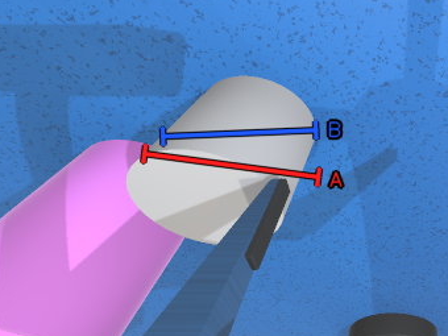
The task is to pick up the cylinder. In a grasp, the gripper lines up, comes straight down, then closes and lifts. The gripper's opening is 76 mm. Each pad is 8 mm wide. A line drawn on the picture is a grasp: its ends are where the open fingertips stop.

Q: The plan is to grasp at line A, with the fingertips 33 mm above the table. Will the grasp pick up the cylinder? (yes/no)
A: yes
